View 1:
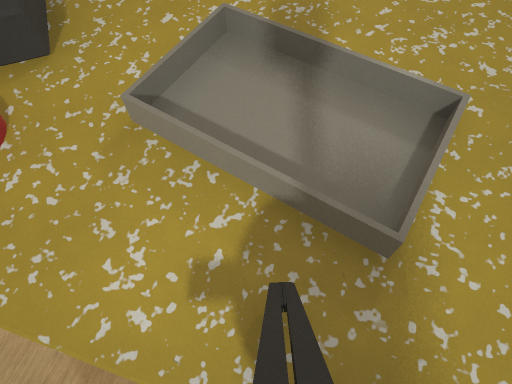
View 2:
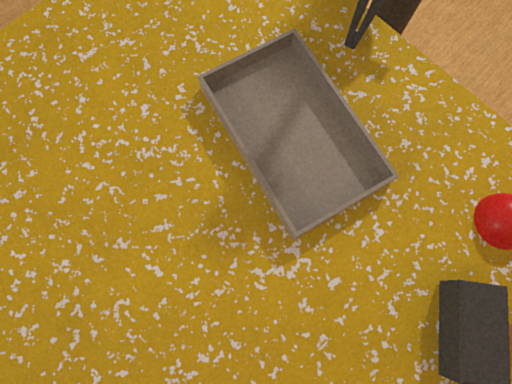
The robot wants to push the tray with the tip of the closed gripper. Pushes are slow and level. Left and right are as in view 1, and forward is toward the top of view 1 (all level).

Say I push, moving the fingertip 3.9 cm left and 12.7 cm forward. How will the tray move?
It slides, and turns clockwise by about 20° (seen from above).

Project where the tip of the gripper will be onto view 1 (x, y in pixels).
[219, 105]

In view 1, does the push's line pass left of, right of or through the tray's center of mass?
Left of it

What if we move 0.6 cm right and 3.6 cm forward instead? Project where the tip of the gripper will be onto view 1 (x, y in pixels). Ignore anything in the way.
[288, 222]

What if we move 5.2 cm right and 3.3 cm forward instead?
[371, 226]

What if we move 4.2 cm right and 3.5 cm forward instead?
[352, 223]

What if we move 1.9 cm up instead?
[283, 274]

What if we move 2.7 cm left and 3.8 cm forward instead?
[231, 219]

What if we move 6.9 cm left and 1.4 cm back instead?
[145, 313]
